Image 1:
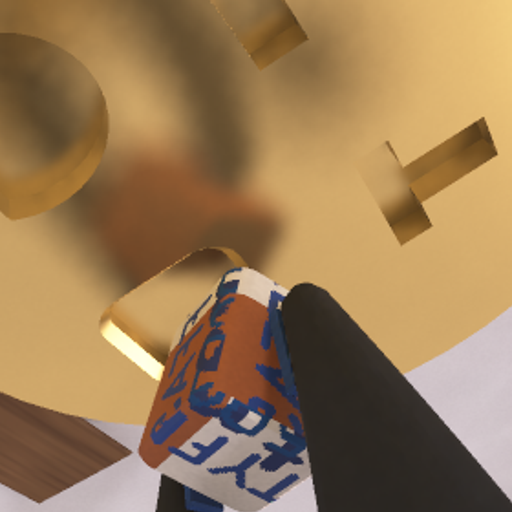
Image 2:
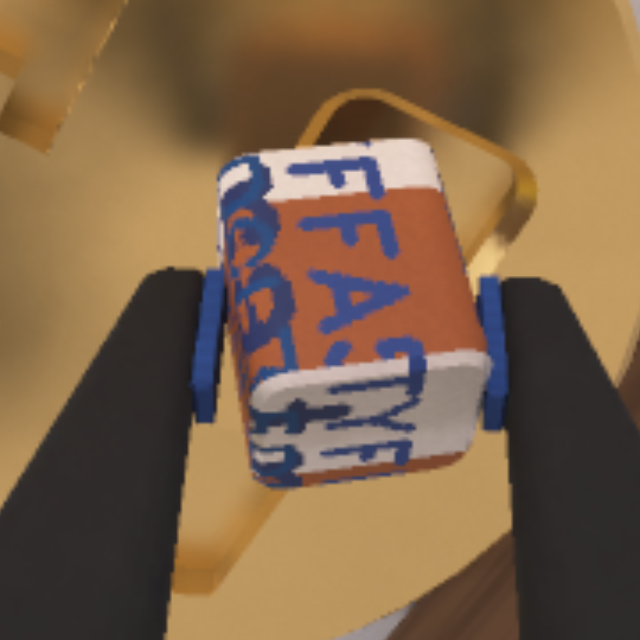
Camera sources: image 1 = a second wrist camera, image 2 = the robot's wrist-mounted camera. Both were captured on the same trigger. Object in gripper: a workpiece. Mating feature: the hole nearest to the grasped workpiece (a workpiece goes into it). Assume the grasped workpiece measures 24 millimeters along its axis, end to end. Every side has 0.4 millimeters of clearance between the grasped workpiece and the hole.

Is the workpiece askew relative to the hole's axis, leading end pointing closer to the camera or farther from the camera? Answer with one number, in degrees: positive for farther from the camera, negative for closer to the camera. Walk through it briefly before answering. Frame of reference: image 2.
If it were straight, the workpiece would be seen about 30° from end-on
It's seen about 53° from end-on
Its tail end leans 53 - 30 = 23° farther from the camera, so its leading end points closer to the camera
So: -23

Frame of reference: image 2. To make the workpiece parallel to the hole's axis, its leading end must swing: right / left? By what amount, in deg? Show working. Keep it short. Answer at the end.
Leading end at [321, 207]
20 mm back along its center line: [360, 387]
If it were straight, that would be at [320, 327]
The difference has a component of 37.3 px right
At about 11.79 px/mm, that's 37.3 / 11.79 = 3.2 mm
Its tail end leans asin(3.2 / 20) = 9° that way, so its leading end points left
So: right, 9°

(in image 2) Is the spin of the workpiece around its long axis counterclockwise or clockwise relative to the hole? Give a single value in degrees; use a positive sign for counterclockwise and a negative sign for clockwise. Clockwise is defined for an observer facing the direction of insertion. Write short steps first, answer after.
Across its leading end, its midline runs from [225, 217] to [416, 197]
Matched to the hole, that would run from [236, 188] to [401, 225]
So it's rolled about 28° counterclockwise
So: +28

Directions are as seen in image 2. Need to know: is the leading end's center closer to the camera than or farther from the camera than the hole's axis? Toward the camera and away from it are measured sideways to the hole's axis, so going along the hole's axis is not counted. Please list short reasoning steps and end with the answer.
Image 2: leading end at [321, 207], hole at [390, 219]
Image 1: leading end at [258, 330], hole at [194, 320]
Let g be the gap along the axis, d the offset away from image 2's camera, and s the offset to the right in image 2
s ≈ -6.7 mm
In image 2 it looks -1.6 mm out along the axis: 0.51 g + 0.86 d + 0.04 s = -1.6
In image 1 it looks 4.3 mm out along the axis: 0.74 g - 0.43 d + 0.52 s = 4.3
Solving: g = 7.2 mm, d = -5.8 mm
So: closer
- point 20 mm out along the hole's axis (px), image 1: [225, 421]
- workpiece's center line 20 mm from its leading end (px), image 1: [235, 434]
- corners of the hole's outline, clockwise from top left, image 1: [101, 321], [216, 247], [280, 320], [175, 382]
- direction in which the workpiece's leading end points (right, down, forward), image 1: [0.26, -0.67, 0.69]
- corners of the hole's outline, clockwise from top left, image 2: [350, 92], [533, 182], [427, 334], [250, 254]
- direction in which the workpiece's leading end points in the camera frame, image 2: [-0.18, -0.68, 0.71]
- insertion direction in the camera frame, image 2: [-0.01, -0.35, 0.94]
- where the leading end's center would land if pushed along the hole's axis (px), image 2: [322, 171]
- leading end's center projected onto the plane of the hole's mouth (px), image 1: [245, 297]

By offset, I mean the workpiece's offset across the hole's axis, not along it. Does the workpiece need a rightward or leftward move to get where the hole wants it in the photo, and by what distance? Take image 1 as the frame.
Leftward, 8.8 mm

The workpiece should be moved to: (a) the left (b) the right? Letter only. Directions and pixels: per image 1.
a

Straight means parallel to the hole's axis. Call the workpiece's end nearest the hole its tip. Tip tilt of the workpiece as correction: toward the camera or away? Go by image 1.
As correction, the tip should be tilted 9° toward the camera.
